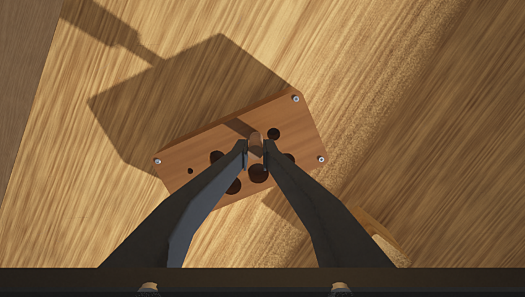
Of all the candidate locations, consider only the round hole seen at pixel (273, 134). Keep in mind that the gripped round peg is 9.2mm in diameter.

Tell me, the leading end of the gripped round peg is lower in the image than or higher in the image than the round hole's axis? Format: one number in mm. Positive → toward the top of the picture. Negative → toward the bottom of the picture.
-2.4

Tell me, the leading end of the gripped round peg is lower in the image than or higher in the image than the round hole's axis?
lower

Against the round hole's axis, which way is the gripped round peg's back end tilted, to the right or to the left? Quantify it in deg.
1° right

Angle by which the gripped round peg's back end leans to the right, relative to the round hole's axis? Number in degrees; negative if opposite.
1

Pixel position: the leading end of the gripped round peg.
(256,137)

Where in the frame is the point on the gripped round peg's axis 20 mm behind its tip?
(255,145)

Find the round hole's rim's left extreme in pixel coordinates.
(266,134)

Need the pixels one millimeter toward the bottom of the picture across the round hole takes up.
1.3

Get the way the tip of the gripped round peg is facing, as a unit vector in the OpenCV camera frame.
[0.00, -0.28, 0.96]

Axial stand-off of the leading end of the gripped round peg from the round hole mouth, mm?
Can't tell exactly when looking along the axis: about 0 to 9 mm. A look from the side would help.

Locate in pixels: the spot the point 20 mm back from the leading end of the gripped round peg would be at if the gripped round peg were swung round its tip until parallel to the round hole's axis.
(255,145)

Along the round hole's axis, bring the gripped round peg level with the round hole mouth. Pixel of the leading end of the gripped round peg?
(256,137)

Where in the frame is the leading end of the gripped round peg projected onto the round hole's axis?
(273,134)
